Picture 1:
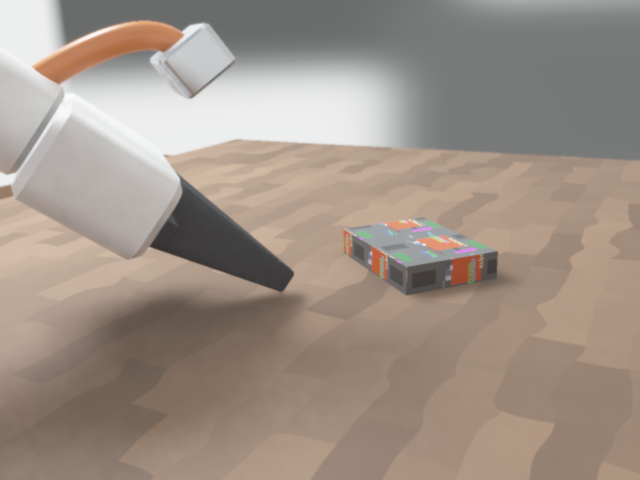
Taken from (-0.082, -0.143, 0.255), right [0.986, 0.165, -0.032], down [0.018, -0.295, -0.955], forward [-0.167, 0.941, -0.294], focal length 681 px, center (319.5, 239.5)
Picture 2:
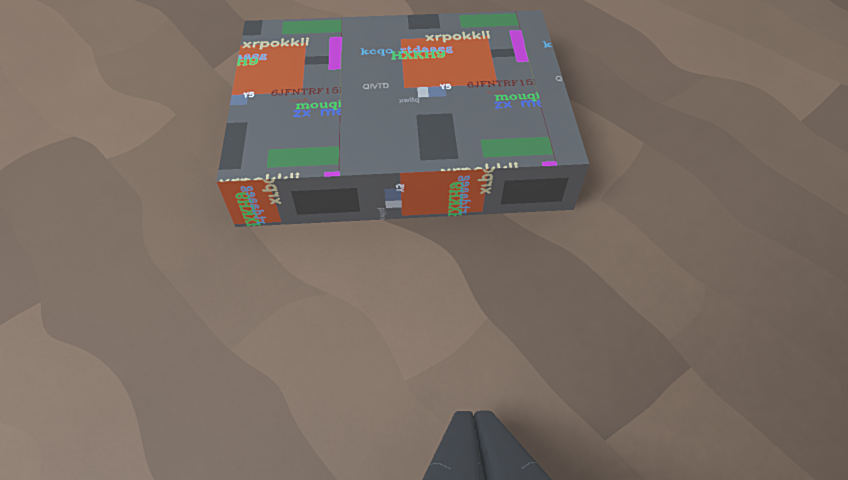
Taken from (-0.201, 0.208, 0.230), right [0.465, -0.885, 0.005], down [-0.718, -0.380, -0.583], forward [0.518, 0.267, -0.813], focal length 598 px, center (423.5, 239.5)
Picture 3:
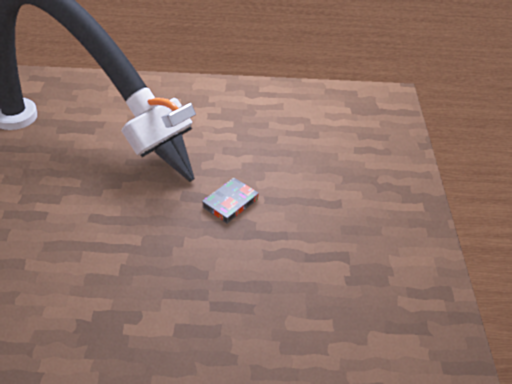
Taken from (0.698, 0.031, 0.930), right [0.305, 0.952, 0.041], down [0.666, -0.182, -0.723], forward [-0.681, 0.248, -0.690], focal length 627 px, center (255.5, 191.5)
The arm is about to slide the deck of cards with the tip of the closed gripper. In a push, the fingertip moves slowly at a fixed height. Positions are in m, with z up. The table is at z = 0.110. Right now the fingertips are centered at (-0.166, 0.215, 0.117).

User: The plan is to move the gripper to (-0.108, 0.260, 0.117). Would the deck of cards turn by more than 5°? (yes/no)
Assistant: no
